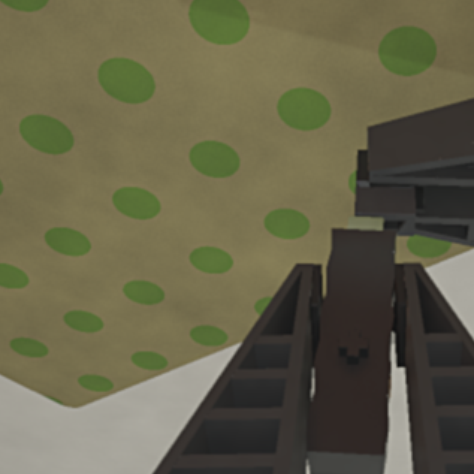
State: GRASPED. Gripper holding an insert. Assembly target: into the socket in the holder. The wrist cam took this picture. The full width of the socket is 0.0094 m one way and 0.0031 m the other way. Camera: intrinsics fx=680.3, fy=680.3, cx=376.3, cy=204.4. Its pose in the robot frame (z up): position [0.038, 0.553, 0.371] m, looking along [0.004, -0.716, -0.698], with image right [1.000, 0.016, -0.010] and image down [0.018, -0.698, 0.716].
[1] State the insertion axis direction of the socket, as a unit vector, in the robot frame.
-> [0.00, 0.00, -1.00]
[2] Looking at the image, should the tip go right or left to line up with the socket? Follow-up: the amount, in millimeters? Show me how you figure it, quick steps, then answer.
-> Tip at (366, 220), socket at (384, 225)
Gap along the axis ≈ 0.3 mm
Pushed straight in, it lands at (366, 219)
Its miss has a component of 18.6 px left
Scale that way ≈ 4.08 px/mm
Offset = 18.6 / 4.08 = 4.6 mm
Final answer: right, 4.6 mm
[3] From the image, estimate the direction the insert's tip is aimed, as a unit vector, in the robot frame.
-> [0.04, 0.02, -1.00]
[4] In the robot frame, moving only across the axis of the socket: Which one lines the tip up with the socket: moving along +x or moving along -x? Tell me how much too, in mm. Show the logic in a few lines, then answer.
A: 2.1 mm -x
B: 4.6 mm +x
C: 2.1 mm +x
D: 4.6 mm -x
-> Move right ≈ 4.6 mm, along [1.00, 0.00, 0.00]
Move to the far side ≈ 2.2 mm, along [0.00, -1.00, 0.00]
x: 4.6 × 1.0 + 2.2 × 0.0 = 4.6 mm
Final answer: B
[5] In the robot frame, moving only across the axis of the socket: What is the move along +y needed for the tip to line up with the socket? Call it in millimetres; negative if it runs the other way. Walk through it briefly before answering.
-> Move right ≈ 4.6 mm, along [1.00, 0.00, 0.00]
Move to the far side ≈ 2.2 mm, along [0.00, -1.00, 0.00]
y: 4.6 × 0.0 + 2.2 × -1.0 = -2.2 mm
Final answer: -2.2
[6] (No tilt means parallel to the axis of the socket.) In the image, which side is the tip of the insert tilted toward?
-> Right
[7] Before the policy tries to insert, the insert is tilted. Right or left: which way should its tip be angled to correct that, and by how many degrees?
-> Left, 2 degrees
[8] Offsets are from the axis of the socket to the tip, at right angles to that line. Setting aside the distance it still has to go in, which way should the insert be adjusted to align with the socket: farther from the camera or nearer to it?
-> Farther
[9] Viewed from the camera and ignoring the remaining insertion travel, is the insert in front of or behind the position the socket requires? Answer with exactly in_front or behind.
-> in_front
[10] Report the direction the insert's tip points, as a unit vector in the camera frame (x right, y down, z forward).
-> [0.05, -0.73, 0.68]
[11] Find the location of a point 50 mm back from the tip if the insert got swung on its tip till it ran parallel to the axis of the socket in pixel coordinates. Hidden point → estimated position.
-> (360, 410)
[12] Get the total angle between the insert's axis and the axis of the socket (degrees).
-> 2 degrees
